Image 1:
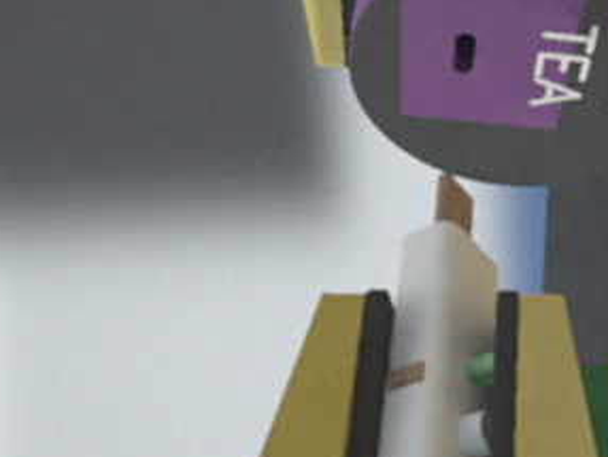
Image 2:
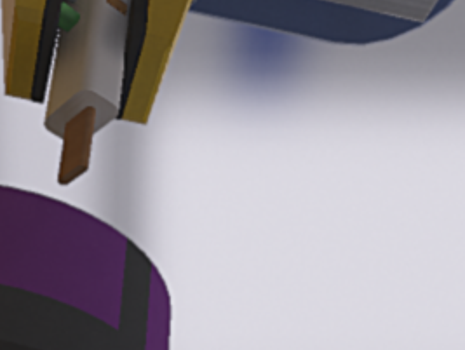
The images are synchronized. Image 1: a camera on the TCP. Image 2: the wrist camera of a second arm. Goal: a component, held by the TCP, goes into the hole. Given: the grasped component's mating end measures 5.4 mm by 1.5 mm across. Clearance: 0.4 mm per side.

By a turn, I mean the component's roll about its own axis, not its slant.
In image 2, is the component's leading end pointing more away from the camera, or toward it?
Toward

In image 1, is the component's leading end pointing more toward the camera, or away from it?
Away

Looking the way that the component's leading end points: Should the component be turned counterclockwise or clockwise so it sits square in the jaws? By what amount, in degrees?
Clockwise, 29 degrees

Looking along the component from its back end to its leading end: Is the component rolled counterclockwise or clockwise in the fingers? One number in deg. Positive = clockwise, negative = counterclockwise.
-29

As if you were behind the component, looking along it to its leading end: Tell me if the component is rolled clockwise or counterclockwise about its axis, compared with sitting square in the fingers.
Counterclockwise
